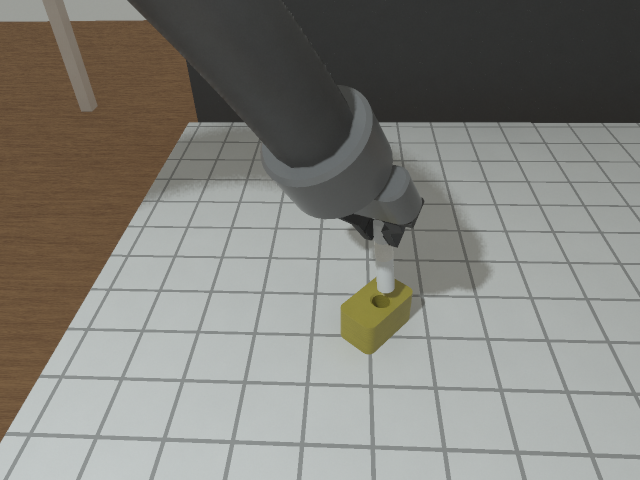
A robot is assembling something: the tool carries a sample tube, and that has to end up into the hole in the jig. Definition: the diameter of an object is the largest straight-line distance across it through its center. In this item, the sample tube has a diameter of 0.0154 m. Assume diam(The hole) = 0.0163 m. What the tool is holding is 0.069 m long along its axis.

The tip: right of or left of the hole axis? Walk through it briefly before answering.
Tip at x=385, y=288, hole at x=381, y=300
Gap along the axis ≈ 12.1 mm
Pushed straight in, it lands at x=385, y=298
Its miss has a component of 4.0 px right
Scale that way ≈ 1.12 px/mm
Offset = 4.0 / 1.12 = 3.6 mm
Final answer: Right
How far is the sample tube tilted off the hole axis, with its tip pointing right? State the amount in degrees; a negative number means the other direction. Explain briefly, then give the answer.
Tip at x=385, y=288
50 mm back along its center line: x=383, y=241
If it were straight, that would be at x=389, y=245
The difference has a component of 6.1 px left
At about 1.22 px/mm, that's 6.1 / 1.22 = 5.0 mm
Its top leans asin(5.0 / 50) = 6° that way, so its tip points right
Final answer: 6
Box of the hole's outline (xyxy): [371, 293, 390, 306]
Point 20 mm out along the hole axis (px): x=382, y=283
